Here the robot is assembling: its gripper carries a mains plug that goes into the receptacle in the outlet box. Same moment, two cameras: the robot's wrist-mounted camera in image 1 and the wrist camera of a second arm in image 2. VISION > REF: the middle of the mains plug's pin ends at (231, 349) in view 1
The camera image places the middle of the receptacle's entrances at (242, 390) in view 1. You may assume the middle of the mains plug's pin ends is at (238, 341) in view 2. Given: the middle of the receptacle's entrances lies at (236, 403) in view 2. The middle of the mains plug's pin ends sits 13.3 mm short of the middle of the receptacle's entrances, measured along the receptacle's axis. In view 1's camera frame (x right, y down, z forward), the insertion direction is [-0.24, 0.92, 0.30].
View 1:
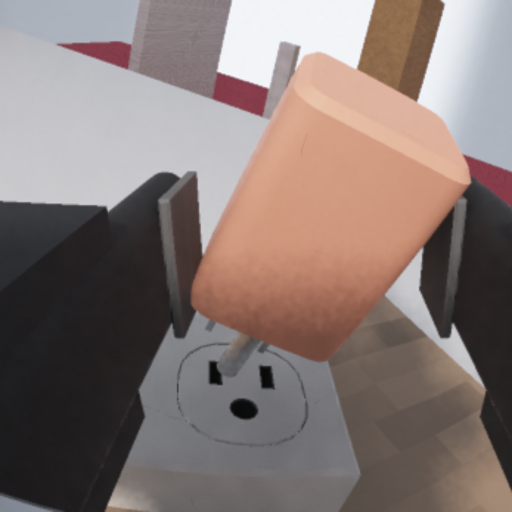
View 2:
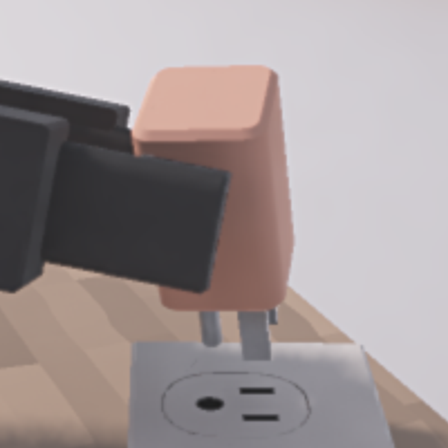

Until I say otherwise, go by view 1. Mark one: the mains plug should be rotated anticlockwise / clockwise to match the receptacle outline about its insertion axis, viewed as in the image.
anticlockwise
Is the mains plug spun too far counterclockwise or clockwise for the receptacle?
Clockwise
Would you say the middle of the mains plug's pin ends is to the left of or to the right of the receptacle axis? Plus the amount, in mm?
4.4 mm left
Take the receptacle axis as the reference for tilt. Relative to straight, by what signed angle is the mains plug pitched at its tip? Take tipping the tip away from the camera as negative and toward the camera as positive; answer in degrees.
-7°
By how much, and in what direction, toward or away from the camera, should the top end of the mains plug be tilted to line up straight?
7° away from the camera
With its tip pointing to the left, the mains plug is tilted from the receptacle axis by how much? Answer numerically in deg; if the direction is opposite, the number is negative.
14
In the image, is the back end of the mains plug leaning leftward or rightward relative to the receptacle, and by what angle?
Rightward, 14°
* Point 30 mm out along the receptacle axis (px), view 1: (265, 293)
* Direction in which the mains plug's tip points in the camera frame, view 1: [-0.46, 0.80, 0.39]
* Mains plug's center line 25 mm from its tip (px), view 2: (226, 251)
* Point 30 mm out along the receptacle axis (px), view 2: (242, 281)
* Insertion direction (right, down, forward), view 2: [-0.07, 0.94, 0.33]
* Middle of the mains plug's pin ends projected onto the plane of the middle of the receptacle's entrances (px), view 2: (235, 394)
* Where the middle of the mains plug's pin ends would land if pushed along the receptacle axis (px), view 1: (223, 388)
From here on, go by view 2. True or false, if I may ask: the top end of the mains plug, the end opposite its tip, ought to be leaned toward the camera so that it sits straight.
False
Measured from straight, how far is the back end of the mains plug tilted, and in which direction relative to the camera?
13°, toward the camera
